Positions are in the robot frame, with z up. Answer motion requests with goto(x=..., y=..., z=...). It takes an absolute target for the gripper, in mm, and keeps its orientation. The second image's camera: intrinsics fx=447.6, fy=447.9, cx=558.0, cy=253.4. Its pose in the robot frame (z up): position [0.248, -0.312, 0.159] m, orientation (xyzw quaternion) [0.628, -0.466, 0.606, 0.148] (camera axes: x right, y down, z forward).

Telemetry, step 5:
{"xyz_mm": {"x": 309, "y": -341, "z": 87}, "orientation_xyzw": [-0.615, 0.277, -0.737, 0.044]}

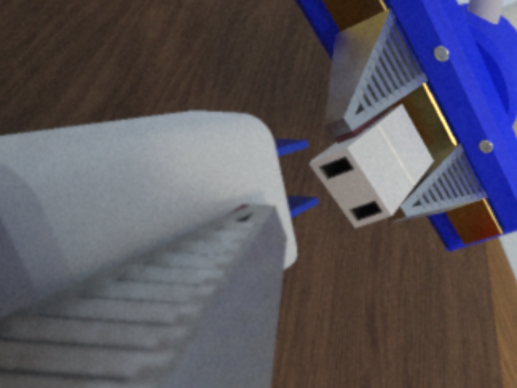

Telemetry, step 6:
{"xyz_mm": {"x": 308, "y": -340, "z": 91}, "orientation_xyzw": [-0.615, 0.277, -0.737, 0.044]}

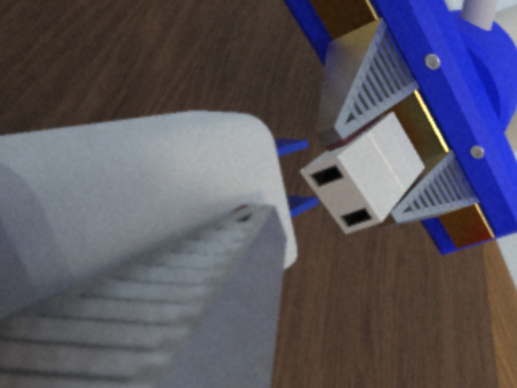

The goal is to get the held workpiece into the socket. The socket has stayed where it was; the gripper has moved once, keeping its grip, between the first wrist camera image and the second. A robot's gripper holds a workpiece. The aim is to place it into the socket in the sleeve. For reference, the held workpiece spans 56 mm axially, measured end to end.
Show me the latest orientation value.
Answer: [-0.615, 0.277, -0.737, 0.044]
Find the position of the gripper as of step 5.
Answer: {"x": 309, "y": -341, "z": 87}
